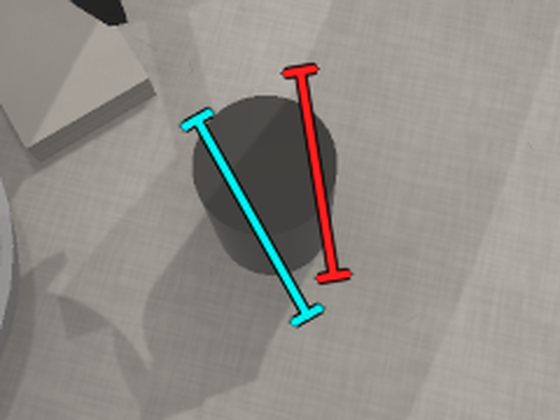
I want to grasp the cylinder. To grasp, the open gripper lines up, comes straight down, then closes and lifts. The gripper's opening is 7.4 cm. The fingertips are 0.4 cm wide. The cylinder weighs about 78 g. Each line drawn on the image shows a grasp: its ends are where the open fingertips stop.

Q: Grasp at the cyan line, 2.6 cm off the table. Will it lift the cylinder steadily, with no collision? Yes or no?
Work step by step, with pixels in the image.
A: Open fingertips: (197, 119) and (307, 315)
Way in: clear.
The fingers overlap it by 4.1 cm from their tips.
Width at the pads: 3.9 cm
Once gripped, the pads press on it about 15° from head-on.
Weight: about 78 g
Center of mass: (269, 192), 0.8 cm horizontally from the middle of where it's gripped
The pads can hold that.
Answer: Yes
